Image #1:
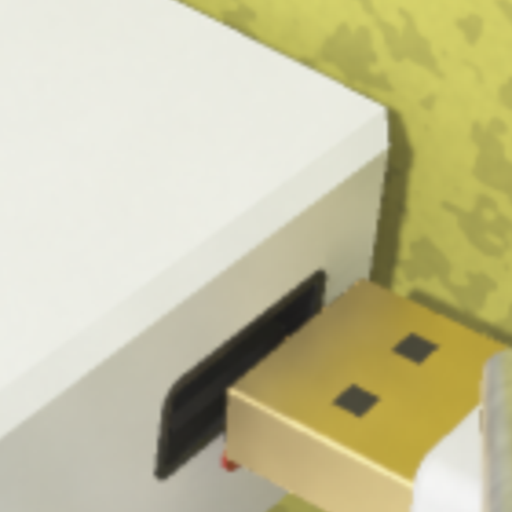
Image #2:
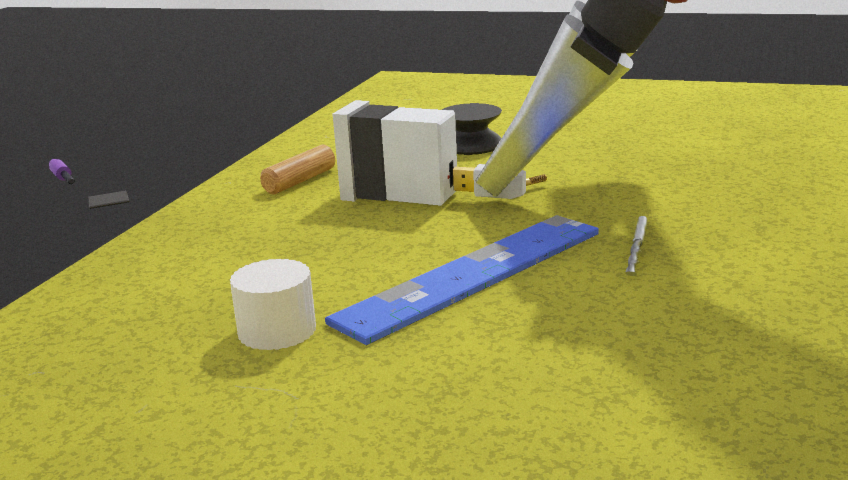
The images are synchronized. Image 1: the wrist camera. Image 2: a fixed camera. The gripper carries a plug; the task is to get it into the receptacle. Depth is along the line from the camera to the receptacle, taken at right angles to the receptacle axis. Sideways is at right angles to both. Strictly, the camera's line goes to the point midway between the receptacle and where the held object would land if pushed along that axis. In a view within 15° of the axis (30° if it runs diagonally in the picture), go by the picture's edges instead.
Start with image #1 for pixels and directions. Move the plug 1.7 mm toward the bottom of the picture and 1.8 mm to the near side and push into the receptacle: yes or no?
No. Swing the plug's tail end 3° toward the bottom of the picture and 2° to the far side, pivoting on its tip. Then make that move, and push it straight in.
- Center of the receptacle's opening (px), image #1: (242, 372)
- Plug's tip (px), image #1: (292, 363)
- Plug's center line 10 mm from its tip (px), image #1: (454, 445)
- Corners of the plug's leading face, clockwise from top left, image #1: (224, 387), (361, 273), (356, 341), (220, 457)
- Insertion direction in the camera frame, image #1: [-0.80, -0.34, 0.49]
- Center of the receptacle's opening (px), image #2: (451, 173)
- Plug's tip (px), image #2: (454, 178)
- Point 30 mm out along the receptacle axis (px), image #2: (506, 178)
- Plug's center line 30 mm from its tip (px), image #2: (510, 182)
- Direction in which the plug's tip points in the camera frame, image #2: [-0.94, -0.09, 0.32]
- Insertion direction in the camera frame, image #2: [-0.92, -0.11, 0.37]
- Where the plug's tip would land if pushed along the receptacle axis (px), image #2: (451, 178)
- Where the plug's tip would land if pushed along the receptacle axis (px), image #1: (271, 350)
